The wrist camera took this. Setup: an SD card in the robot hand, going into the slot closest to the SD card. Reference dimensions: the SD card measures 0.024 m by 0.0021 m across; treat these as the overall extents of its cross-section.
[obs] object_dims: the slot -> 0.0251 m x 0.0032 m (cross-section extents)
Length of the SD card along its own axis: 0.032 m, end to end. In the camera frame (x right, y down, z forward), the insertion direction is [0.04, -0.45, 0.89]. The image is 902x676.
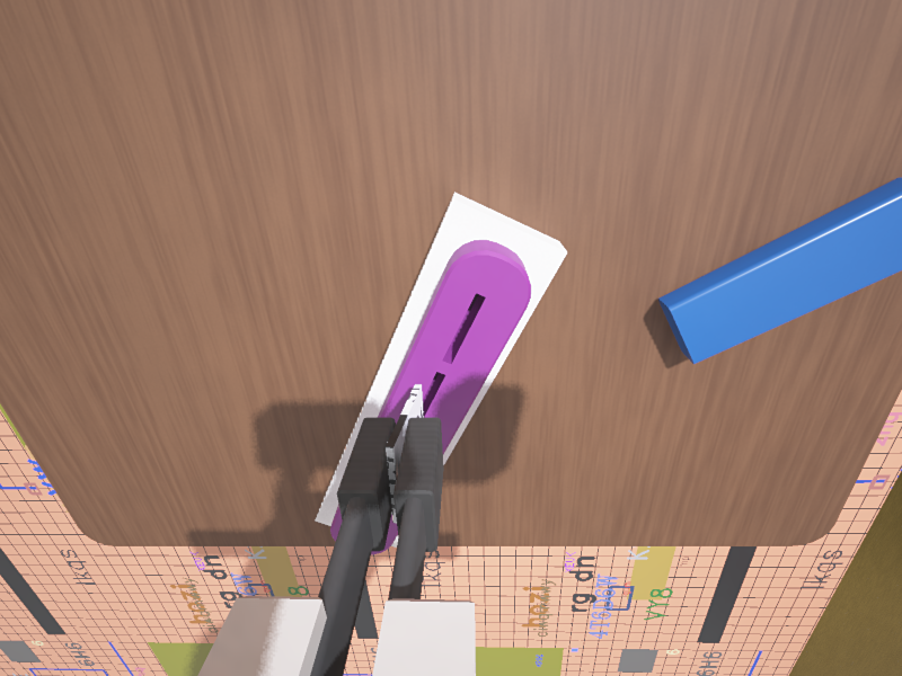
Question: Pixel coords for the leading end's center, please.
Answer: [420, 417]

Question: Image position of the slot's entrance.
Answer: [426, 402]

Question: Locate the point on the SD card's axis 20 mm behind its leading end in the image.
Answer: [404, 457]

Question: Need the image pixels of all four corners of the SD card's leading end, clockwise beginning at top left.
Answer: [415, 384], [421, 384], [425, 449], [419, 448]

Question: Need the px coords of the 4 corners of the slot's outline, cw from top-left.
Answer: [436, 371], [445, 375], [417, 431], [408, 427]

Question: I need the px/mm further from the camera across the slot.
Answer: 2.5

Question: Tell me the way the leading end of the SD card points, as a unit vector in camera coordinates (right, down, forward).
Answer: [0.15, -0.37, 0.92]

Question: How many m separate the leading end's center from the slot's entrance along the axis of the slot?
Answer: 0.008 m

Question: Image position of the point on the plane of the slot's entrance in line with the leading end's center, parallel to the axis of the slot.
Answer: [422, 403]

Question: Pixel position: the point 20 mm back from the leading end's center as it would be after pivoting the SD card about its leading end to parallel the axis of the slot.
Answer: [412, 461]

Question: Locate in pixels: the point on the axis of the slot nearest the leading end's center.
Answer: [424, 416]

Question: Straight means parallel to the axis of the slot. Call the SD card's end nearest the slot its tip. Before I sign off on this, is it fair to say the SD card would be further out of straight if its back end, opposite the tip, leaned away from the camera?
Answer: No

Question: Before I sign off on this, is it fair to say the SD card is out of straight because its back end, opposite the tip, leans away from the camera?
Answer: No

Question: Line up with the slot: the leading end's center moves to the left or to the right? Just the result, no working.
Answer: right

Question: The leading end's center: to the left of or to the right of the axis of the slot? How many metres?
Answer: 0.001 m left

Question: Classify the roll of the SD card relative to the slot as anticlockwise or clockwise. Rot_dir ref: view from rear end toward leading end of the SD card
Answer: anticlockwise

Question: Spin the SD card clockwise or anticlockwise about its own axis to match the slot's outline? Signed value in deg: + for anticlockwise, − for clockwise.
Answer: -26

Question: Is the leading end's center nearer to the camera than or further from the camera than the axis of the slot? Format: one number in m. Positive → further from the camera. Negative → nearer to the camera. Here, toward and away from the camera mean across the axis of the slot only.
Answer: 0.001

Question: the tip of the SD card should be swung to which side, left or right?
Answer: left

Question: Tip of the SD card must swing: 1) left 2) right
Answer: 1
